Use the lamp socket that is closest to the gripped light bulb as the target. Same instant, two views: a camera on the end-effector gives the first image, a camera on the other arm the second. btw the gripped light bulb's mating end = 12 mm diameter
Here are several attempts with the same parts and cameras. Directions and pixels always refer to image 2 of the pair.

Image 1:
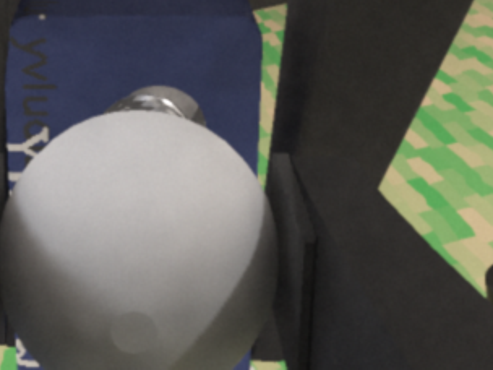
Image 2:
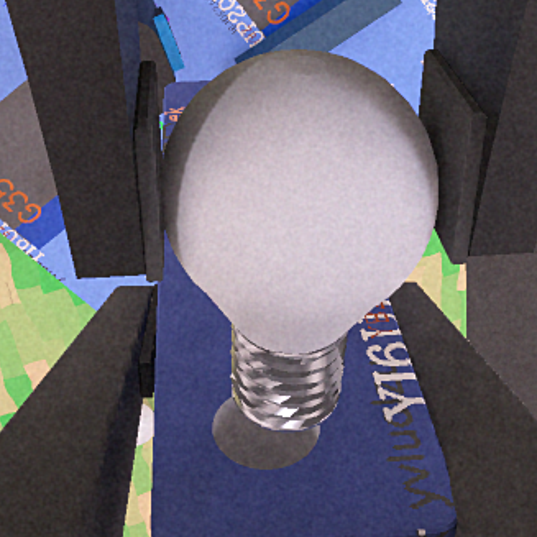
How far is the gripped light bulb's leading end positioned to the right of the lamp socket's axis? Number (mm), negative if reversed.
2.2
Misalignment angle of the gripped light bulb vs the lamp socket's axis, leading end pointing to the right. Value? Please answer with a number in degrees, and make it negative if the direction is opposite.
-1.8
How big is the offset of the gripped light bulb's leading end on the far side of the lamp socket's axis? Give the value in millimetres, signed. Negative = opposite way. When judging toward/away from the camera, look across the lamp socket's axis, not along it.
-2.4
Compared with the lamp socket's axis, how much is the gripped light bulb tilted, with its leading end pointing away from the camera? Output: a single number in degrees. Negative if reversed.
3.9
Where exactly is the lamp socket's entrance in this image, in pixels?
(266, 426)
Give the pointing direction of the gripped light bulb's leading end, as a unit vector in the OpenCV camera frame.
[-0.02, 0.83, 0.55]

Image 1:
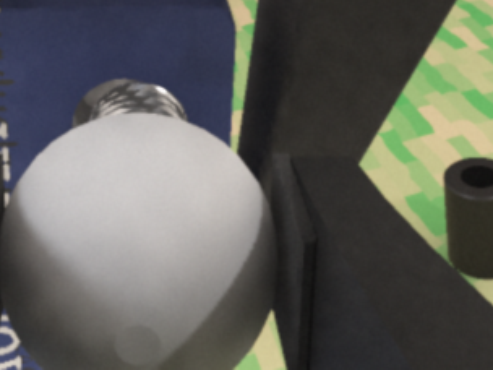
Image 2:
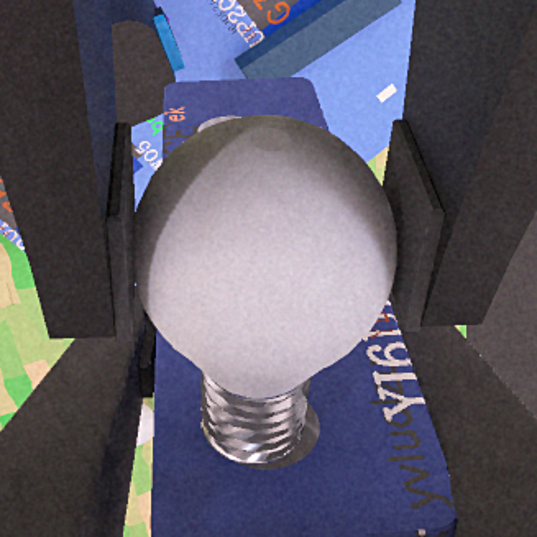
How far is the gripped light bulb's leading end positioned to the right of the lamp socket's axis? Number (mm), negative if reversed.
-1.5
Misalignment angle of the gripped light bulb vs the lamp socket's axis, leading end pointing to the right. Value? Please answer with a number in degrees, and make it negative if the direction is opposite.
-2.8
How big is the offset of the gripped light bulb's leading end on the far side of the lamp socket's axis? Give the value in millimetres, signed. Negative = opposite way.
-0.7
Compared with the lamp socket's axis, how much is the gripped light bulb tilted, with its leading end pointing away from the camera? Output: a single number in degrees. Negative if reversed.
6.9
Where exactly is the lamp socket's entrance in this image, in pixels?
(266, 426)
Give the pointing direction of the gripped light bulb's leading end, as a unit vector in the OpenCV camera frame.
[-0.04, 0.80, 0.59]

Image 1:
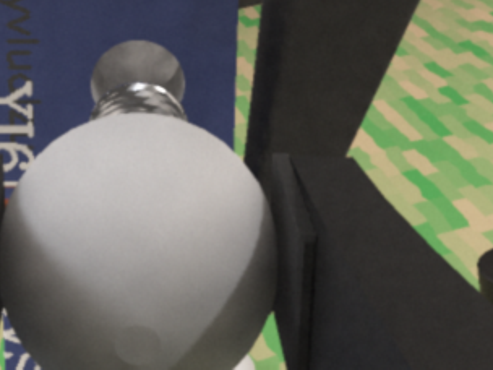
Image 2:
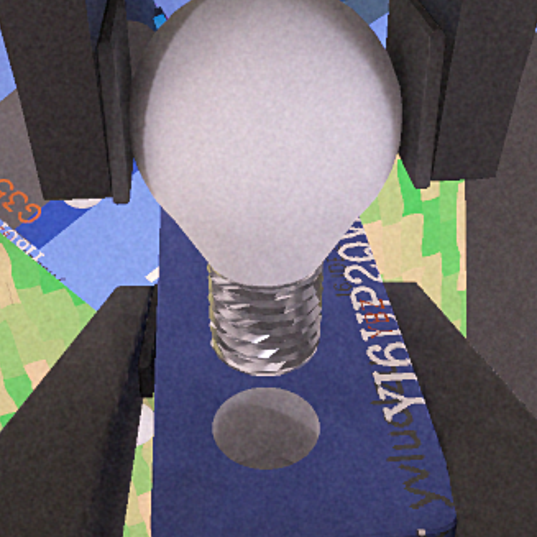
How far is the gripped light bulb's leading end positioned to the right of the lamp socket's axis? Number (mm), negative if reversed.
0.0
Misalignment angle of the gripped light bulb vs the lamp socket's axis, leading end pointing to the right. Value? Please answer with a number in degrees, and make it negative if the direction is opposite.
0.0
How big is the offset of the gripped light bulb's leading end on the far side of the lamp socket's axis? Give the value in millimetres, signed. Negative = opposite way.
0.0
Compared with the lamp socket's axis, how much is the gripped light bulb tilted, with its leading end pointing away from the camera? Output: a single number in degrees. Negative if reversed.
0.0
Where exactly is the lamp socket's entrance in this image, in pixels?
(266, 426)
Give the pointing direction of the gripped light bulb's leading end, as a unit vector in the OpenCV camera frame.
[0.01, 0.87, 0.49]
